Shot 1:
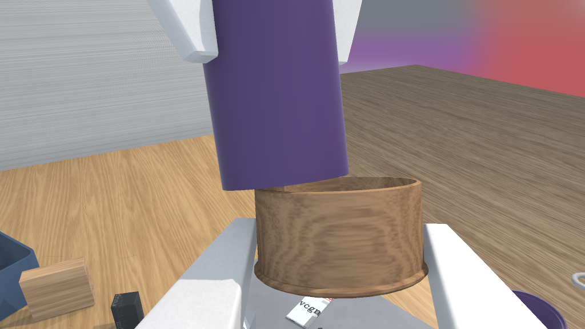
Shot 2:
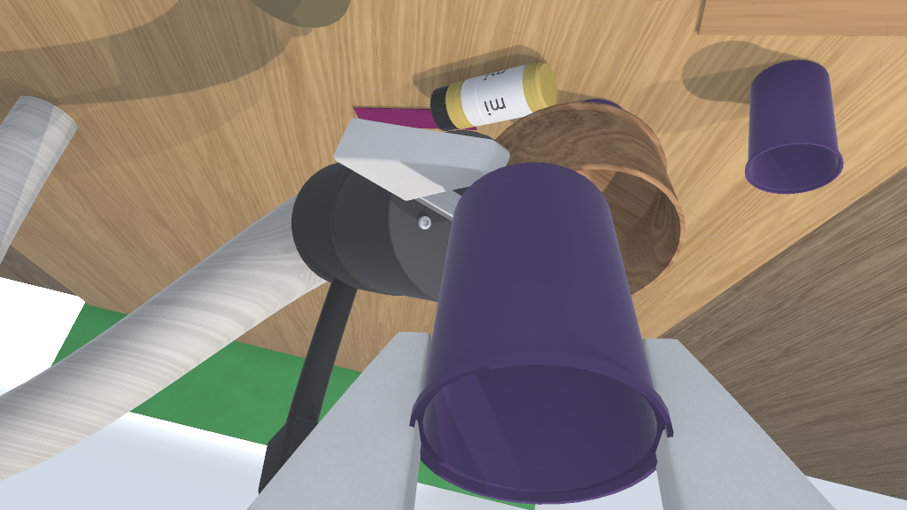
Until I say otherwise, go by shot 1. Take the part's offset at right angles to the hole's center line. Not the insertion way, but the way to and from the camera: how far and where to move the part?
3.2 mm farther from the camera

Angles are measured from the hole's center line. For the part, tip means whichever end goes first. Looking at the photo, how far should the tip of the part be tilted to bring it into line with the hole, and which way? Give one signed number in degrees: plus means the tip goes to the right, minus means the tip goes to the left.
-4°

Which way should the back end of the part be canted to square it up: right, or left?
It should be canted right.

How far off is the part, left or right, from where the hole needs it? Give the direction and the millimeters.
17.1 mm left

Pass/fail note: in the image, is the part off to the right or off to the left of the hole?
Off to the left

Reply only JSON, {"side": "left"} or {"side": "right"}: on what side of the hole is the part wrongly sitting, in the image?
{"side": "left"}
